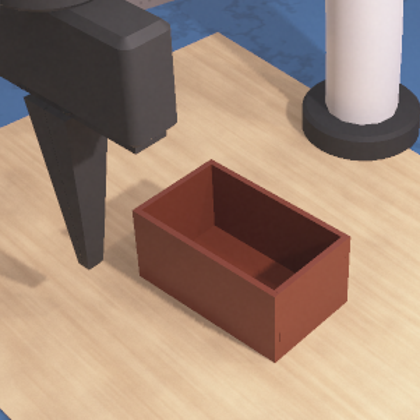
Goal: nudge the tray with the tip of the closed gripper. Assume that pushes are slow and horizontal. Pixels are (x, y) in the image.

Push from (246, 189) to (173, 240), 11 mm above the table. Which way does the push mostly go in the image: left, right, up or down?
left

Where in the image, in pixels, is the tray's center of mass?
(241, 263)

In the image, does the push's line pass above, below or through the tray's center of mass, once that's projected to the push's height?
Above it

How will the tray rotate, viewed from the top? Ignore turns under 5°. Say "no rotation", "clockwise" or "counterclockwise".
counterclockwise
